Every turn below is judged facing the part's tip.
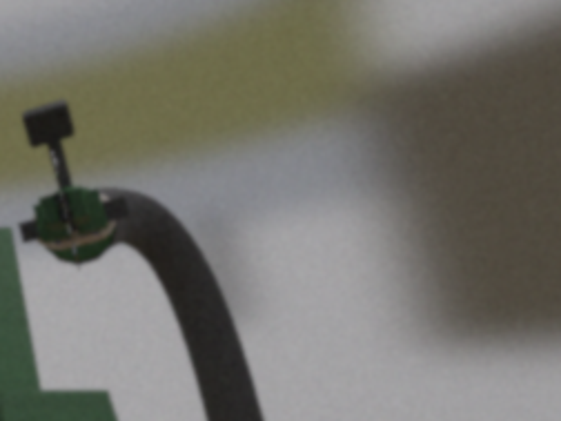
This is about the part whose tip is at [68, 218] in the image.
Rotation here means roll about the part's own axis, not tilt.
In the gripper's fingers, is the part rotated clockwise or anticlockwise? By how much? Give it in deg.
clockwise, 3°
